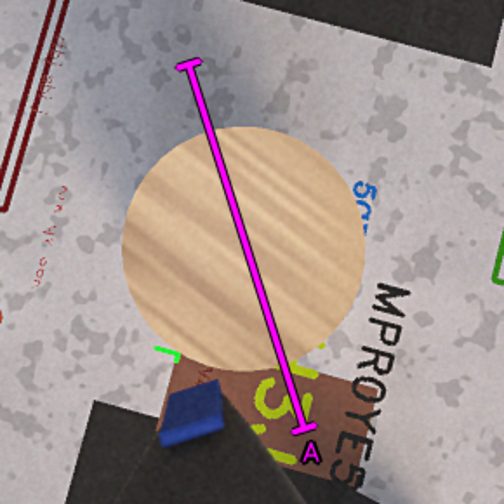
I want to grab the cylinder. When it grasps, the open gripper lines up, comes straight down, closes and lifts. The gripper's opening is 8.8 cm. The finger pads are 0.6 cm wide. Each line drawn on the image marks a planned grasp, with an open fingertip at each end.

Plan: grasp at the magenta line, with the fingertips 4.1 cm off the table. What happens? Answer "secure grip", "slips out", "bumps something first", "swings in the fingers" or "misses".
secure grip
